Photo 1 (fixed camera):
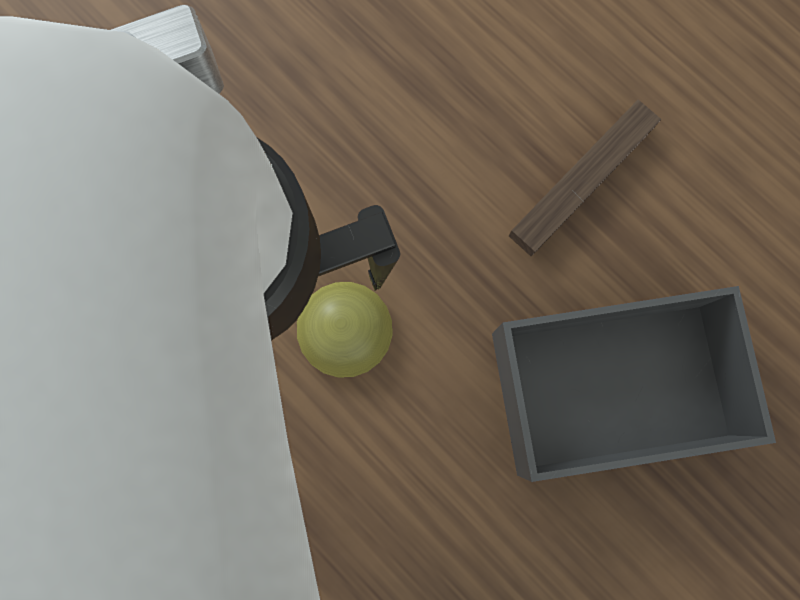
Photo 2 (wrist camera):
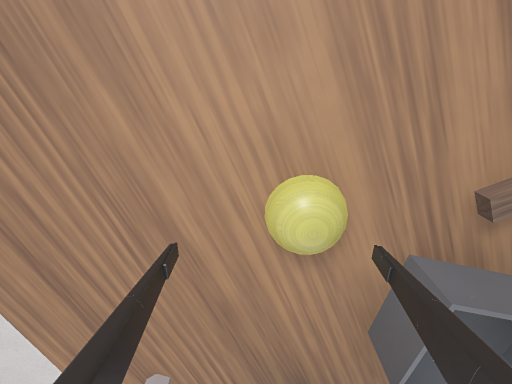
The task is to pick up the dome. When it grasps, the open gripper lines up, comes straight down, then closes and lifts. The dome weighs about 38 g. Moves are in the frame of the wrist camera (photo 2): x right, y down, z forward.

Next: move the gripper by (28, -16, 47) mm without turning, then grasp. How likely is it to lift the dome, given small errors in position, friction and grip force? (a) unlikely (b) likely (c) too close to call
c

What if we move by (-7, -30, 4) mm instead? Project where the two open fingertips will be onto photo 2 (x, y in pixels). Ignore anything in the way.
(168, 193) and (356, 195)

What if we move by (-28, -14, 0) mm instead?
(125, 223) and (319, 226)

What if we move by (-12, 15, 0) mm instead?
(155, 277) and (349, 279)

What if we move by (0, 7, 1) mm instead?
(179, 260) and (371, 263)

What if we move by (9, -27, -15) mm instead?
(187, 200) and (405, 202)

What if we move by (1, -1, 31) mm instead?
(192, 238) and (352, 240)
